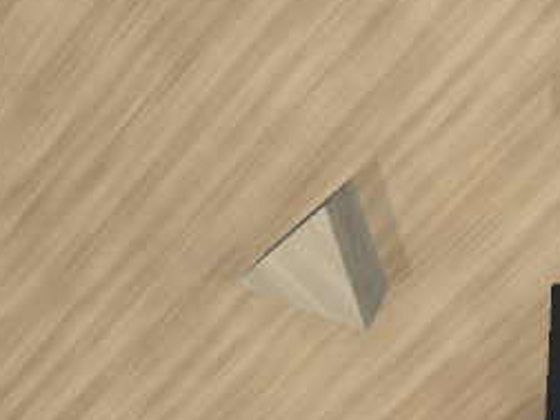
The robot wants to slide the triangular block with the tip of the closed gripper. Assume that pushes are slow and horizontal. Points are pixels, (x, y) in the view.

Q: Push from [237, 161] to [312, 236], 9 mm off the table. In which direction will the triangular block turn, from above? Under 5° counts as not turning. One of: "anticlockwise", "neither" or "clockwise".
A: neither
